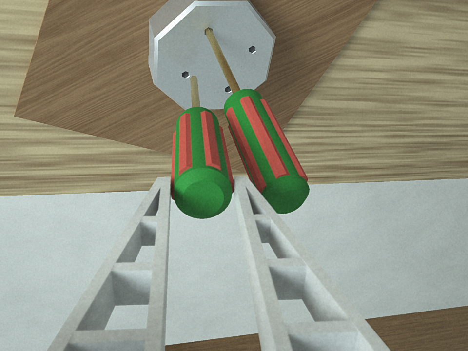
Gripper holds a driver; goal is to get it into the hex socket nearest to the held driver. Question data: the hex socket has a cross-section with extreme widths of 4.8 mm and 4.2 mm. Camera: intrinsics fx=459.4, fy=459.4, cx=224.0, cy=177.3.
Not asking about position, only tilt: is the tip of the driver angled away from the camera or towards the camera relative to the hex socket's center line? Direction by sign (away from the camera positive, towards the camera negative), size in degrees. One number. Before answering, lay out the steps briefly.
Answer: If it were straight, the driver would be seen about 35° from end-on
It's seen about 16° from end-on
Its back end leans 35 - 16 = 19° towards the camera, so its tip points away from the camera
Answer: 19
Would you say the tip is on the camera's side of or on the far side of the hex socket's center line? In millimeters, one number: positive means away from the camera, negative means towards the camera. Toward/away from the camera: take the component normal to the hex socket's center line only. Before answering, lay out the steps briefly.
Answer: Tip at [193, 78], hex socket at [185, 74]
Gap along the axis ≈ 11.8 mm
Pushed straight in, it lands at [189, 68]
Its miss has a component of 5.0 px towards the camera
Scale that way ≈ 1.39 px/mm
Offset = 5.0 / 1.39 = 3.6 mm
Answer: -3.6
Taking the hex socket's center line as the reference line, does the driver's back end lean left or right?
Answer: Left
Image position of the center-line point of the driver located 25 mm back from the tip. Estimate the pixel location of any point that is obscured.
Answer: [194, 91]
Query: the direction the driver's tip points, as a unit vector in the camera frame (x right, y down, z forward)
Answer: [-0.08, -0.47, 0.88]
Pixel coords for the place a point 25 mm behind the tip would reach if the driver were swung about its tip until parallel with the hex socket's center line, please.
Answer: [202, 103]
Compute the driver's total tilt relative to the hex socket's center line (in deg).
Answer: 20
